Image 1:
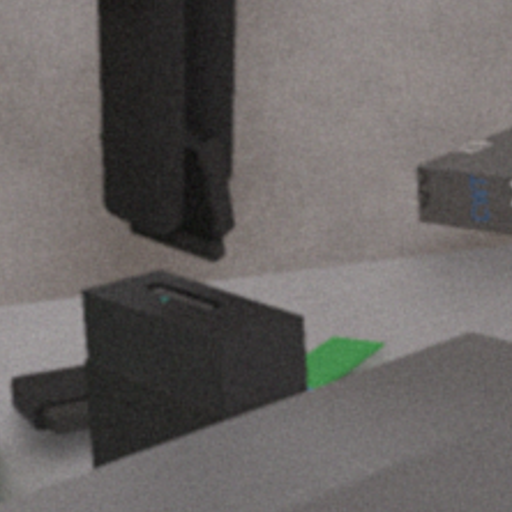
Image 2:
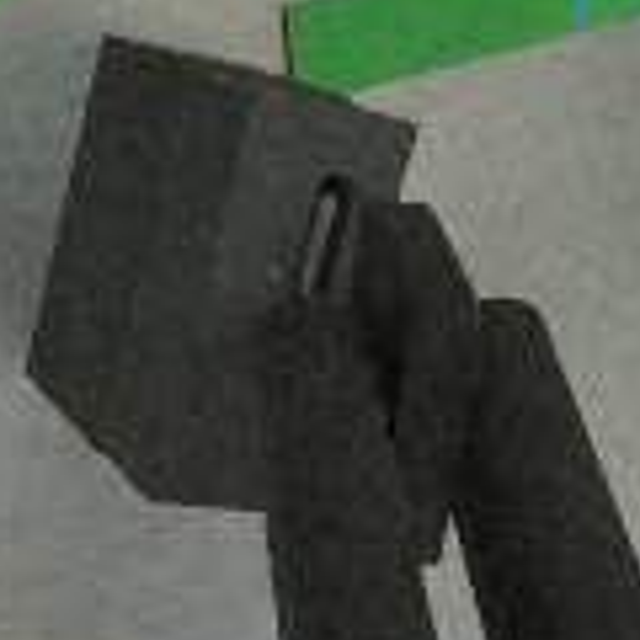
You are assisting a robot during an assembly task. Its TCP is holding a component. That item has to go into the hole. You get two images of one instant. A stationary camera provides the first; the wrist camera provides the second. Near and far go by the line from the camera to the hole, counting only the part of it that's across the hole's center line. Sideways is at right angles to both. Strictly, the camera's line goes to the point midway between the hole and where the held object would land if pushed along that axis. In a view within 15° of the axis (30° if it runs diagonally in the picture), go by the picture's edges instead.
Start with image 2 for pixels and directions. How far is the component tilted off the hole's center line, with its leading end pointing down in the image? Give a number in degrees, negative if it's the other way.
-19

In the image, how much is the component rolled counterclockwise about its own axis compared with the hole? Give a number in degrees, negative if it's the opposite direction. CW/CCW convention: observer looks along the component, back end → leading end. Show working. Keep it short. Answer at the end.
Across its leading end, its midline runs from (346, 295) to (389, 296)
Matched to the hole, that would run from (348, 291) to (388, 301)
So it's rolled about 14° counterclockwise
Answer: 14

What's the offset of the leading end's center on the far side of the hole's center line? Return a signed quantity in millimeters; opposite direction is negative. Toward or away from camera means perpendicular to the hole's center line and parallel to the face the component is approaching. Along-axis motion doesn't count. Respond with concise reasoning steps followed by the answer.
Image 2: leading end at (368, 296), hole at (312, 278)
Image 1: leading end at (177, 242), hole at (183, 295)
Let g be the gap along the axis, d the offset away from image 2's camera, and s the offset downward in image 2
s ≈ -1.5 mm
In image 2 it looks 7.2 mm out along the axis: 0.54 g + 0.84 d + 0.01 s = 7.2
In image 1 it looks 13.1 mm out along the axis: 0.96 g + 0.09 d - 0.28 s = 13.1
Solving: g = 13.2 mm, d = 0.1 mm
Answer: 0.1

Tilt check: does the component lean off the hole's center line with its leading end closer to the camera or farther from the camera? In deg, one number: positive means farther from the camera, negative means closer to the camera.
11
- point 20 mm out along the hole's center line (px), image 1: (177, 218)
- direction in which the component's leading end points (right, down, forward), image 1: [0.21, 0.84, 0.51]
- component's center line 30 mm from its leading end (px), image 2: (416, 425)
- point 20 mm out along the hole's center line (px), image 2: (389, 322)
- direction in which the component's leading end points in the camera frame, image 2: [0.02, -0.51, 0.86]
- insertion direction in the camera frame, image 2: [-0.31, -0.33, 0.89]
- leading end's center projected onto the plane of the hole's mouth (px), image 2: (317, 268)
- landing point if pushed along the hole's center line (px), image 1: (181, 293)
